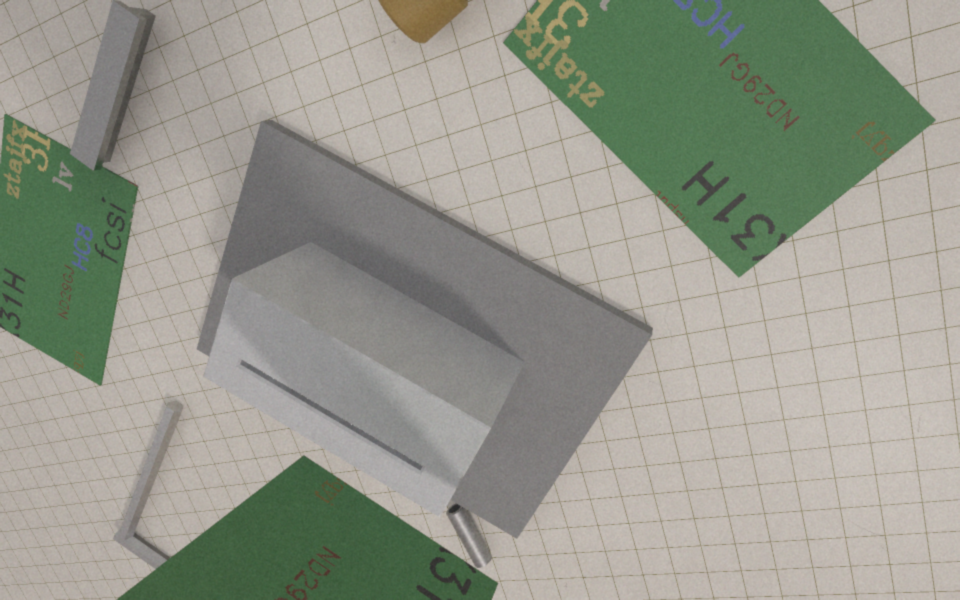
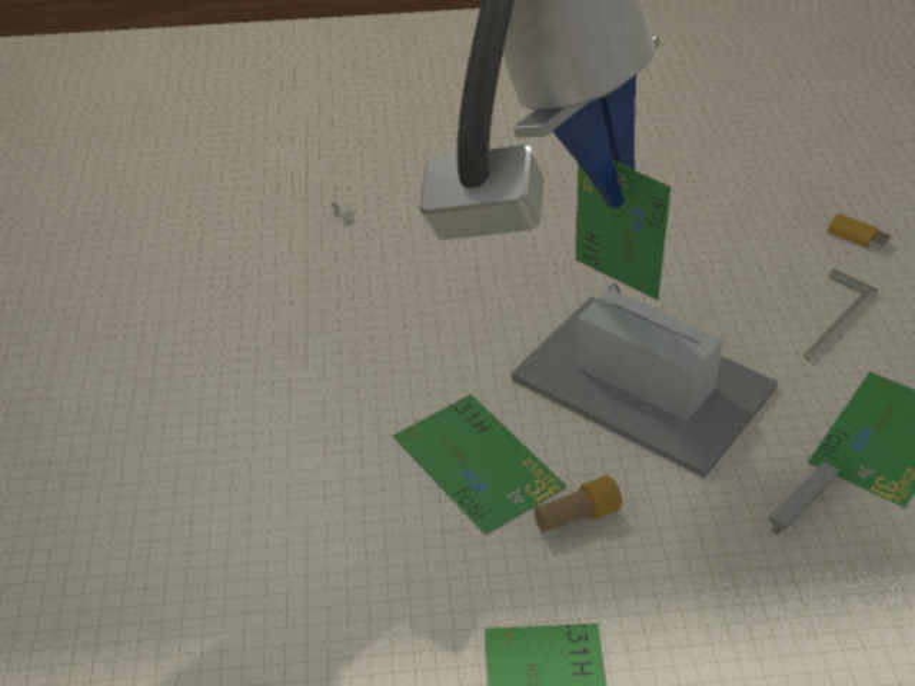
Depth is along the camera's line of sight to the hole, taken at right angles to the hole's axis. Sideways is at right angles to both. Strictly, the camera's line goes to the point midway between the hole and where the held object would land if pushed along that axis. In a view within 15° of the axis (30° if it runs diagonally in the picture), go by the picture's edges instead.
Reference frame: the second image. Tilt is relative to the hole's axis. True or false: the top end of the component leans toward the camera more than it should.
True

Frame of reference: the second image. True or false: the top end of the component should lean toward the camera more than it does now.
False

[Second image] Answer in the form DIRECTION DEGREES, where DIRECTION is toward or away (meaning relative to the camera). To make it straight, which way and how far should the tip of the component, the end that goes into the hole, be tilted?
toward 9

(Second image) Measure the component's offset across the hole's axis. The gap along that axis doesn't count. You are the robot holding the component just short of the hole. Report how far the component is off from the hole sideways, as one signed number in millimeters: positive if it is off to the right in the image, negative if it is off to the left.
-24 mm

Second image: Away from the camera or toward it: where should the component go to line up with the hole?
Toward it

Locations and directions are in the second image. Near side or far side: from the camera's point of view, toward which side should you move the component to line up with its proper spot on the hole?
Near side

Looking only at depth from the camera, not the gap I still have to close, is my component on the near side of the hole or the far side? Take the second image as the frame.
It's on the far side.
